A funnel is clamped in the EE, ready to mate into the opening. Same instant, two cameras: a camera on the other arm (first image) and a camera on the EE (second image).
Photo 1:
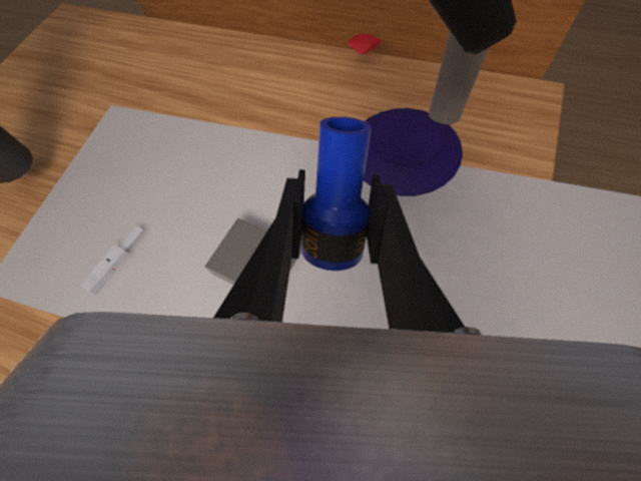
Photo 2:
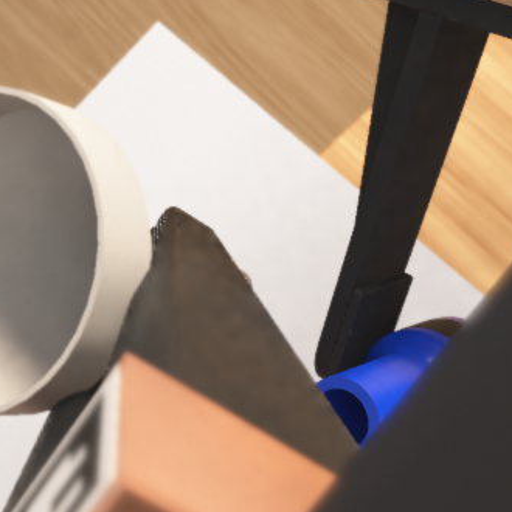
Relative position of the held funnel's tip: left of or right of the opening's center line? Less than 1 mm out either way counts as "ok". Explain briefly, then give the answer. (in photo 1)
Tip at (444, 115), opening at (345, 124)
Gap along the axis ≈ 9.7 mm
Pushed straight in, it lands at (434, 151)
Its miss has a component of 92.3 px right
Scale that way ≈ 3.45 px/mm
Offset = 92.3 / 3.45 = 26.8 mm
Answer: Right

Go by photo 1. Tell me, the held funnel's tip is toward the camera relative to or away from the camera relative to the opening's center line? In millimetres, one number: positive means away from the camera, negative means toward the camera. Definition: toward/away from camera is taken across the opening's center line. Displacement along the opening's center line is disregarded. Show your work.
Photo 1: tip at (444, 115), opening at (345, 124)
Photo 2: tip at (233, 290), opening at (340, 419)
Let g be the gap along the axis, d the offset away from photo 1's camera, and s the offset to the right in photo 1
s ≈ 26.7 mm
In photo 1 it looks 4.5 mm out along the axis: 0.95 g + 0.31 d - 0.04 s = 4.5
In photo 2 it looks 7.8 mm out along the axis: 0.54 g + 0.73 d + 0.41 s = 7.8
Solving: g = 9.6 mm, d = -11.4 mm
Answer: -11.4

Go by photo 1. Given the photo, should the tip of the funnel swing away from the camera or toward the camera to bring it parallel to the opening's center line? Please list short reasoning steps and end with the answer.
Tip at (444, 115)
10 mm back along its center line: (456, 77)
If it were straight, that would be at (455, 74)
The difference has a component of 2.1 px toward the camera
At about 0.95 px/mm, that's 2.1 / 0.95 = 2.2 mm
Its tail end leans asin(2.2 / 10) = 13° that way, so its tip points away from the camera
Answer: Toward

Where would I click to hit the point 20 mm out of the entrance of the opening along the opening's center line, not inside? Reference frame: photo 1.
(353, 53)

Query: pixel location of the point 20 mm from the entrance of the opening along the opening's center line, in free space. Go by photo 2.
(281, 445)

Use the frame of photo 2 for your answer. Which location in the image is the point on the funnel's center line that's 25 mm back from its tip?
(159, 279)

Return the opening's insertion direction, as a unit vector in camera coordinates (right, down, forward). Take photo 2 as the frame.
[0.64, -0.11, 0.76]

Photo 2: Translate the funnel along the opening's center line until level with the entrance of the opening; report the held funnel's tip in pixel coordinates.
(262, 284)

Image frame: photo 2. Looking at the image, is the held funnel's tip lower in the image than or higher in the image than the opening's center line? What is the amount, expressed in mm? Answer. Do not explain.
28.3 mm higher

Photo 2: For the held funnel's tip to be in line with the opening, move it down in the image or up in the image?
Down
